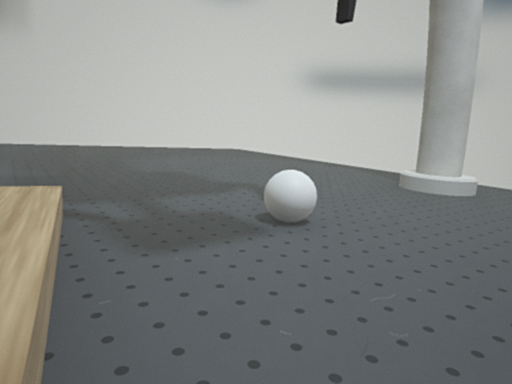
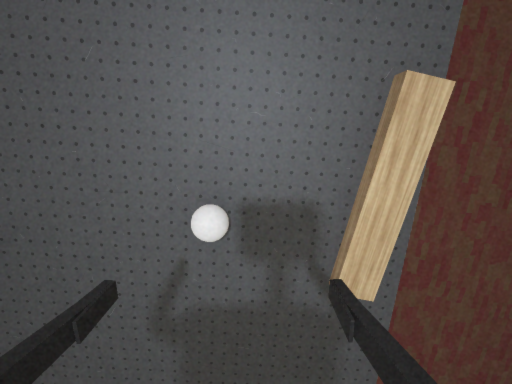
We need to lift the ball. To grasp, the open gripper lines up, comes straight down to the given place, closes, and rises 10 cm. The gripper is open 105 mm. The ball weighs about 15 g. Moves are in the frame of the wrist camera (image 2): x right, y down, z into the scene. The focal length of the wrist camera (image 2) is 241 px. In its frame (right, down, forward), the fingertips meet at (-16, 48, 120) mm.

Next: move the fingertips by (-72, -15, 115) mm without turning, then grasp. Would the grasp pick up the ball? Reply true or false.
false

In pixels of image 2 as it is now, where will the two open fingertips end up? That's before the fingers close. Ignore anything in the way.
(111, 226) and (219, 225)

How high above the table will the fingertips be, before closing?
21 mm

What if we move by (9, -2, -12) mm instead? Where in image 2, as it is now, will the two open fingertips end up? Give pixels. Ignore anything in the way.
(122, 294) and (357, 293)

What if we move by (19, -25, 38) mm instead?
(178, 227) and (339, 227)

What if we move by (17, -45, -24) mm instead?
(126, 199) and (391, 197)

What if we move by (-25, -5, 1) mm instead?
(68, 278) and (278, 277)
